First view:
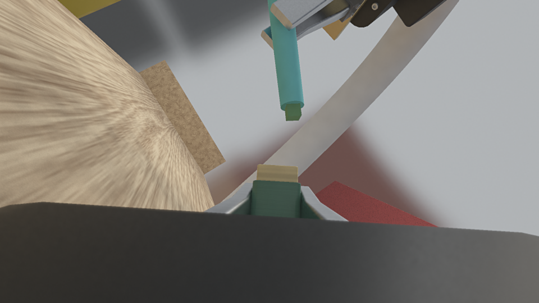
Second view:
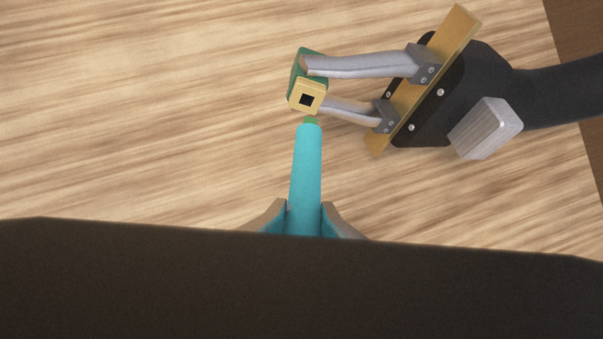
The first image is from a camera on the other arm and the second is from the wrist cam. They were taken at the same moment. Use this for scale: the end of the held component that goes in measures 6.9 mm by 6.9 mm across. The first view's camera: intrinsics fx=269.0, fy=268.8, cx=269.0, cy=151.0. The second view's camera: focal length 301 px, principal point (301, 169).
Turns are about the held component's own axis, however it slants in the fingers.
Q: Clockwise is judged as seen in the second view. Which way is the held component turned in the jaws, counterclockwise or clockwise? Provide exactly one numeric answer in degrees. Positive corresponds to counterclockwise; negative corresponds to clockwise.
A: -10.3
